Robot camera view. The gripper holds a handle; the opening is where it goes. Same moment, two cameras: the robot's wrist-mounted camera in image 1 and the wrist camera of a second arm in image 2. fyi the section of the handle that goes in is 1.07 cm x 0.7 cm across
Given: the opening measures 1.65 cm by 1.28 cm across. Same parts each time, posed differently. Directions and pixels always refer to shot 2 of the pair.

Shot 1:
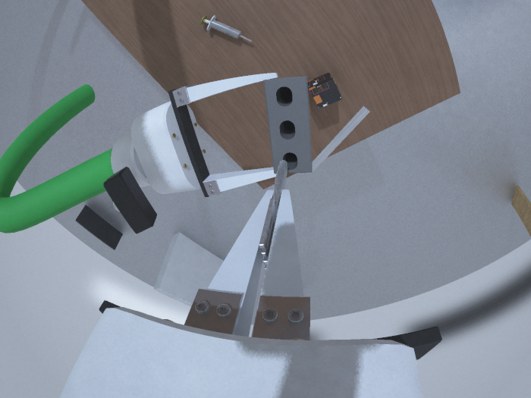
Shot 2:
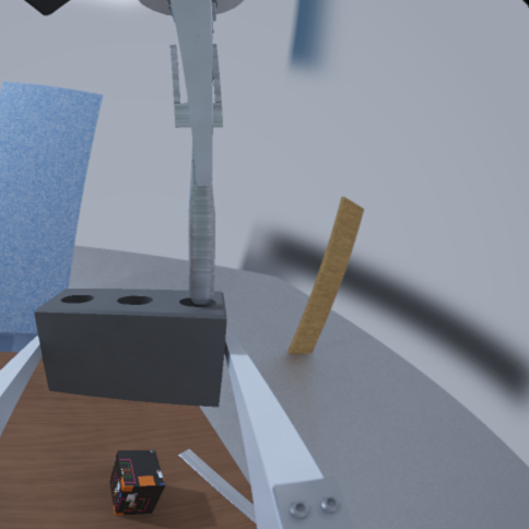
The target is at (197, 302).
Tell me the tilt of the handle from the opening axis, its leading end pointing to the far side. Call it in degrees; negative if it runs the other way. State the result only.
0.0

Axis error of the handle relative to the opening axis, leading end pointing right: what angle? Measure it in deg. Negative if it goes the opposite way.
0.0

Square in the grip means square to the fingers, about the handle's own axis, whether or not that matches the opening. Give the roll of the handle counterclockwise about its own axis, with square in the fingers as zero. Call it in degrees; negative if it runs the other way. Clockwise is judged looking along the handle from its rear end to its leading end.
+2.1

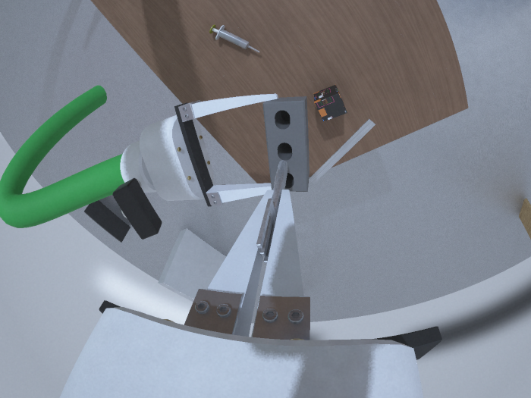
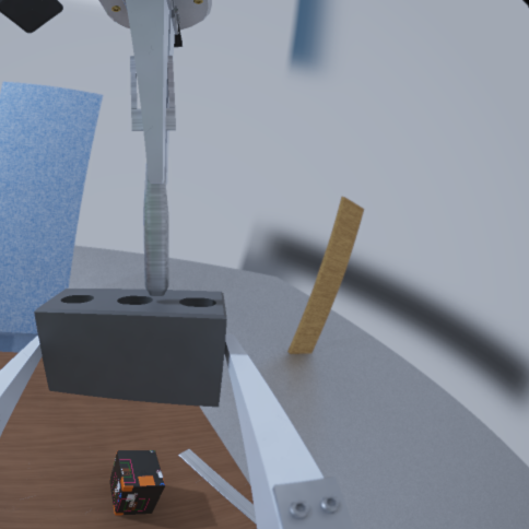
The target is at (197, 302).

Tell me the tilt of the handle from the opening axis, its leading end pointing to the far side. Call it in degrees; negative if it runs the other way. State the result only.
-3.5

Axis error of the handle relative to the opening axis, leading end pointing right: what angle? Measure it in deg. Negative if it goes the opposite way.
-0.7

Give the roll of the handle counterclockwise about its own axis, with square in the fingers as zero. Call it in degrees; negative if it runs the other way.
+10.3
